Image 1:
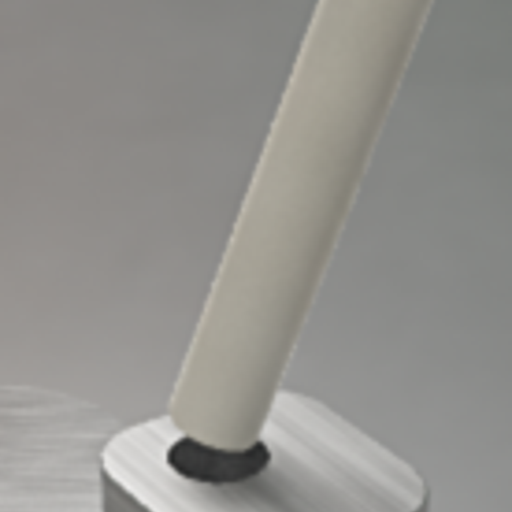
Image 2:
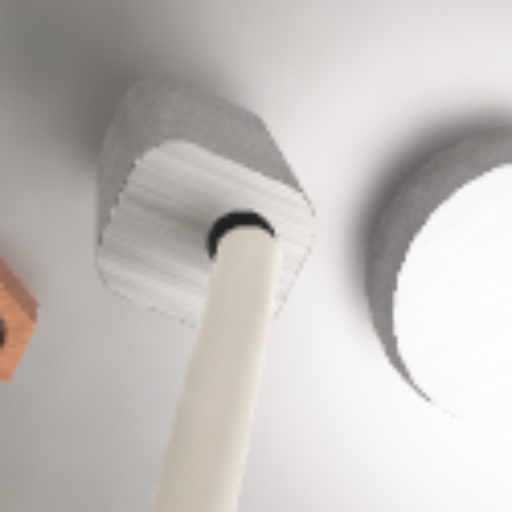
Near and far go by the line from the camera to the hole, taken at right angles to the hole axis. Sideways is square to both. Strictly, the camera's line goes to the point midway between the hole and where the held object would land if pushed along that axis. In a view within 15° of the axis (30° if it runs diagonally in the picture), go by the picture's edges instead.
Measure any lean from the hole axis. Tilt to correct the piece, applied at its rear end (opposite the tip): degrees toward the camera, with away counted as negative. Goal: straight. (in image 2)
12°
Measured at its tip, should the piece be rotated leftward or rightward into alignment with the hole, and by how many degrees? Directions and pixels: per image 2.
Leftward, 18°
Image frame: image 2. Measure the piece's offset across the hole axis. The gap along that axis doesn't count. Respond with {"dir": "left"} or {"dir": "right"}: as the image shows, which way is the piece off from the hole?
{"dir": "right"}
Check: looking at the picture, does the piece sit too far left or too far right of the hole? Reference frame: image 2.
Too far right
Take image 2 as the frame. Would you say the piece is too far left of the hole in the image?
No
